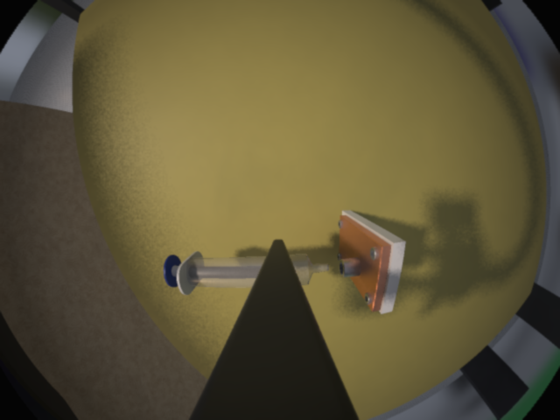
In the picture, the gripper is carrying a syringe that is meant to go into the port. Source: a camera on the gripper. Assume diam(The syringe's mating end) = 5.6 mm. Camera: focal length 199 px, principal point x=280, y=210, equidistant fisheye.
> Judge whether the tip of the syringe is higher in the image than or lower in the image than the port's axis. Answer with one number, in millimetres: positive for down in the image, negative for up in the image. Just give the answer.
-1.7
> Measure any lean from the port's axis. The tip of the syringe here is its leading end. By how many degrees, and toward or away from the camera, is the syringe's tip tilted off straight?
2 degrees, toward the camera.
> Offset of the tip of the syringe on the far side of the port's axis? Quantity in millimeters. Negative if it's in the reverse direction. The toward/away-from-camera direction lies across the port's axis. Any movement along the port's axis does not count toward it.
2.1
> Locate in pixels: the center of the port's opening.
x=341, y=268
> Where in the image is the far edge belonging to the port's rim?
x=339, y=268
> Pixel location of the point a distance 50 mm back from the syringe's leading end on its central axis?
x=244, y=272
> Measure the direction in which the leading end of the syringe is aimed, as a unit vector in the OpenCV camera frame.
[1.00, -0.07, -0.05]
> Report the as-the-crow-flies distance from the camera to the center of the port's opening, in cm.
12.1 cm
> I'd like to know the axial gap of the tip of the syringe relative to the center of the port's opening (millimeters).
7.6 mm
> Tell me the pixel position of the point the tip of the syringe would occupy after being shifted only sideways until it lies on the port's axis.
x=329, y=269
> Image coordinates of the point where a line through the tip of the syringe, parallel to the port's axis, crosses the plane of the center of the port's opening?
x=340, y=266
